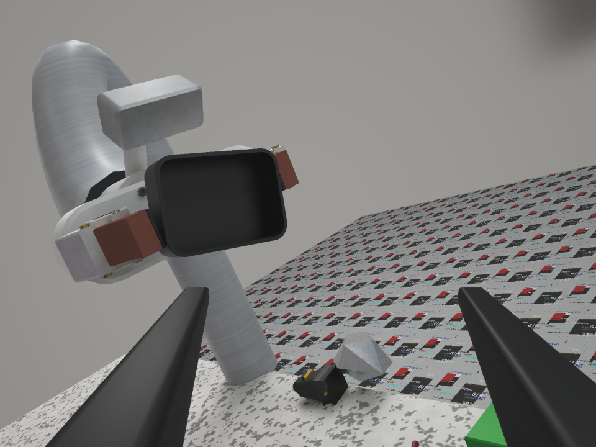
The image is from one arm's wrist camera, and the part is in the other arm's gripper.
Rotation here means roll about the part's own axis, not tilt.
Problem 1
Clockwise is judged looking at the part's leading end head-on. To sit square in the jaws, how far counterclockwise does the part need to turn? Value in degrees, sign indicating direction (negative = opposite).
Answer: +16

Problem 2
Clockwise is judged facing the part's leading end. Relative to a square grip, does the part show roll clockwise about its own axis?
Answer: yes

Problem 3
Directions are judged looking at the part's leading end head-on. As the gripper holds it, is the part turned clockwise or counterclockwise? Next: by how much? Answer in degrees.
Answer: clockwise, 16°

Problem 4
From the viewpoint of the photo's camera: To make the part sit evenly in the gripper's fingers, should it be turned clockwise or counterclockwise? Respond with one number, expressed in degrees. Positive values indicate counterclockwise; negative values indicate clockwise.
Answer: +16
